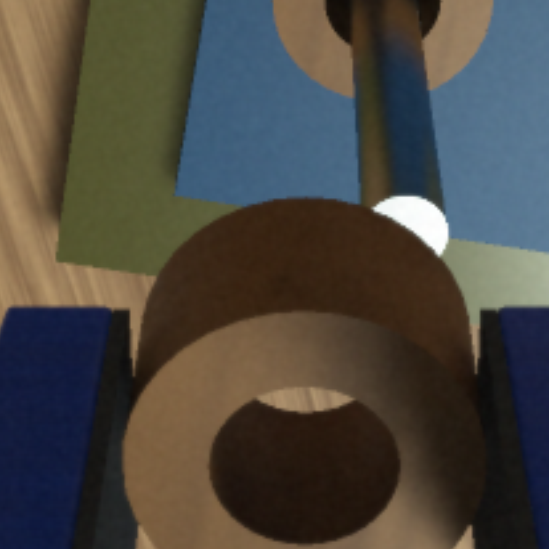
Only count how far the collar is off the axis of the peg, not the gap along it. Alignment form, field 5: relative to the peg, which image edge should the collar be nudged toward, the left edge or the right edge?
Right edge
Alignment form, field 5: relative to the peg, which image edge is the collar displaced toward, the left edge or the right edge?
Left edge
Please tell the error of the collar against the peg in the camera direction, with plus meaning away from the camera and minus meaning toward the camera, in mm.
-4.5 mm
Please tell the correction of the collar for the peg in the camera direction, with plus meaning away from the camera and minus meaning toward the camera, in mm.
+4.5 mm
